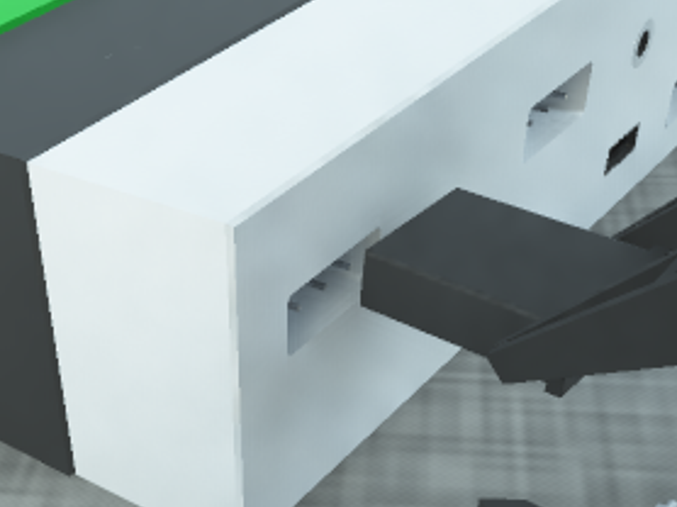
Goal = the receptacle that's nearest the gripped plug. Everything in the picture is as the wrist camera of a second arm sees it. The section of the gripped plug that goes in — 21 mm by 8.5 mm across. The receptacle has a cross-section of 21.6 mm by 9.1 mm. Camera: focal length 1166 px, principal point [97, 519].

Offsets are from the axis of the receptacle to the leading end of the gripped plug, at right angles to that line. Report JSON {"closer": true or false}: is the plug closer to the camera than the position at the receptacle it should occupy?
{"closer": false}
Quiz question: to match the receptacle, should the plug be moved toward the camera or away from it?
Toward it
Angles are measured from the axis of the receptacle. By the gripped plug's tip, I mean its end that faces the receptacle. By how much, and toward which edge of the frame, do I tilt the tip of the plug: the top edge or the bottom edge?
4° toward the bottom edge
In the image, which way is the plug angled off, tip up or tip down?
Tip up
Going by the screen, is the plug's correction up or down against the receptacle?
The correction is down on the screen.
